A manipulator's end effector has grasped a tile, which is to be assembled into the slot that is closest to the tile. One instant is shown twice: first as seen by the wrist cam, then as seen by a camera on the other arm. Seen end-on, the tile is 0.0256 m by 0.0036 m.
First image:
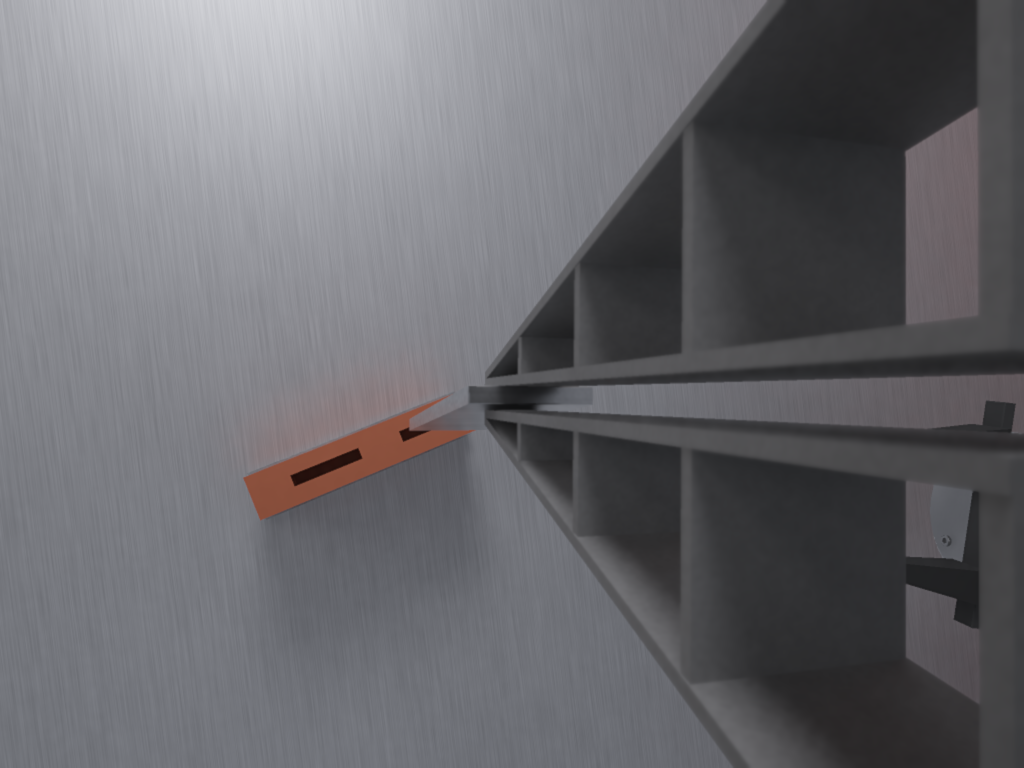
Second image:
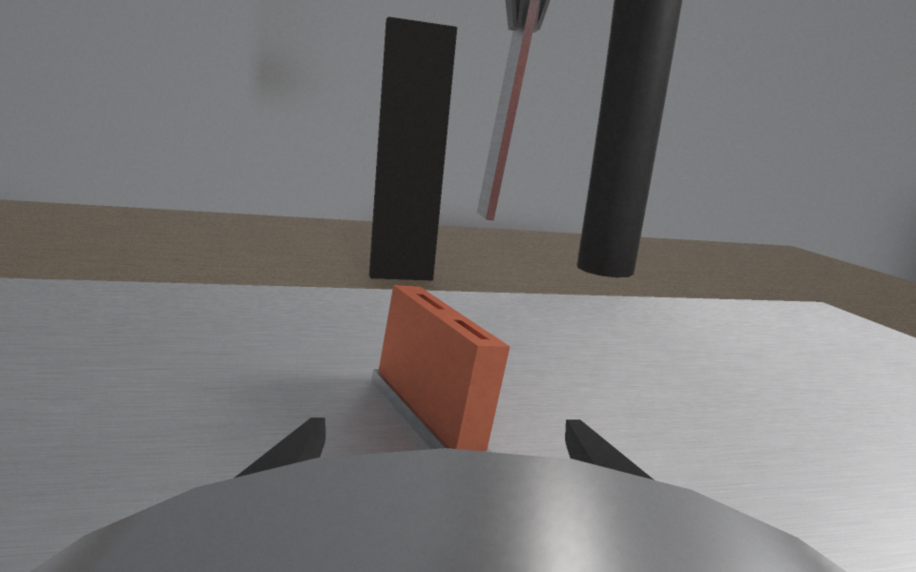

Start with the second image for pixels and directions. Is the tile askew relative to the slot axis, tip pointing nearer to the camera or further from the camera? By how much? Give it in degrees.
0 deg
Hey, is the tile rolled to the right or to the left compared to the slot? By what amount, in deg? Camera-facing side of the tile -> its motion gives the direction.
left, 22 deg
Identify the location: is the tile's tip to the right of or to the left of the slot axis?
left
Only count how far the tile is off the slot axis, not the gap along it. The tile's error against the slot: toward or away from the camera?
Away
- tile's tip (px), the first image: (449, 424)
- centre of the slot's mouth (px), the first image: (432, 423)
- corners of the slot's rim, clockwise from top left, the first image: (398, 431), (461, 405), (465, 416), (403, 442)
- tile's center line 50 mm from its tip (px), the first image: (484, 412)
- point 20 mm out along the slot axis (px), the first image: (440, 420)
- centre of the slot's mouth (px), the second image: (470, 329)
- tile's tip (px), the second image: (484, 216)
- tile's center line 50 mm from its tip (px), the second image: (508, 101)
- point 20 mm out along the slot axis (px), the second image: (479, 287)
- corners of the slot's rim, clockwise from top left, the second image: (453, 319), (461, 320), (489, 339), (481, 339)
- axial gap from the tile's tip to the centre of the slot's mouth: 51.9 mm
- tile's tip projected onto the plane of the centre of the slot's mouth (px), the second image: (462, 326)
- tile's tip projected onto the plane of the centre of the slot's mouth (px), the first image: (426, 433)
